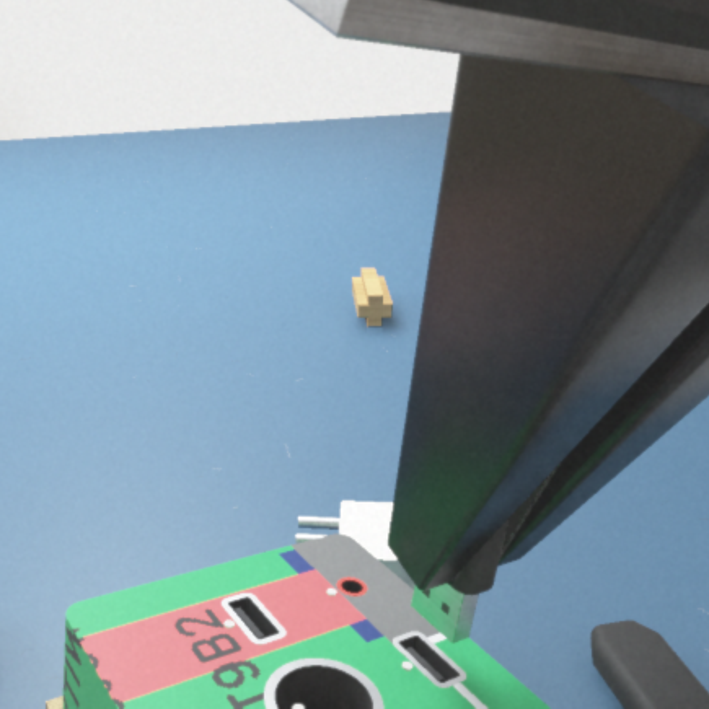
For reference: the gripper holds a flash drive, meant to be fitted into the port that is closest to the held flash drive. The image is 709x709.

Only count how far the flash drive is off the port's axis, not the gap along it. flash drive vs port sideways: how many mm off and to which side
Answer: 0.6 mm, right
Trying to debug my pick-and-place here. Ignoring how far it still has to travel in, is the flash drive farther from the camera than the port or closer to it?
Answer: Farther
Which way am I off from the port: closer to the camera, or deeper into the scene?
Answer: Deeper into the scene.
